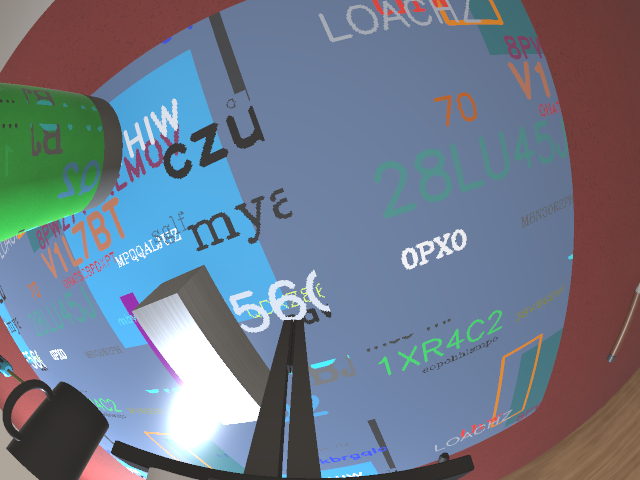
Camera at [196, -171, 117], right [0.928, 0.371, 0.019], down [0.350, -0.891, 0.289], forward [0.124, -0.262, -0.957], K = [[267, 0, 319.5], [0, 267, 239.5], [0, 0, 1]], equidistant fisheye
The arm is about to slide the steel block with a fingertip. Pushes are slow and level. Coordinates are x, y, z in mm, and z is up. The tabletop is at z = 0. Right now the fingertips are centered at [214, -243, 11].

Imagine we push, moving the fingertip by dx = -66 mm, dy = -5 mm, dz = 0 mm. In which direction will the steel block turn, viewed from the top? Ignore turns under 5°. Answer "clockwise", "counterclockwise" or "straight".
counterclockwise
